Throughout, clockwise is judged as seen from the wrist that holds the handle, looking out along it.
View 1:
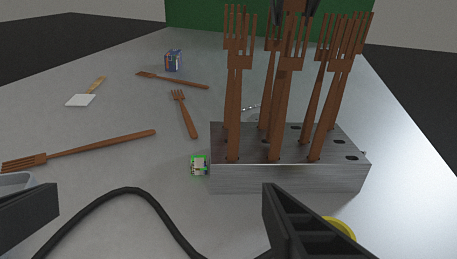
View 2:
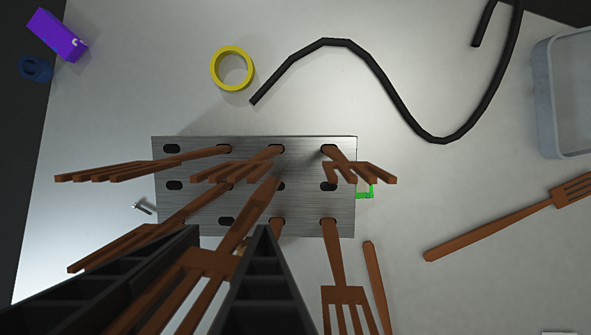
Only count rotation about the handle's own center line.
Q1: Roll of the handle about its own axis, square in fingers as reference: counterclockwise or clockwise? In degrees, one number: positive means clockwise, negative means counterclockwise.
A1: 11
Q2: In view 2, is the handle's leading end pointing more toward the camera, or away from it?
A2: Away
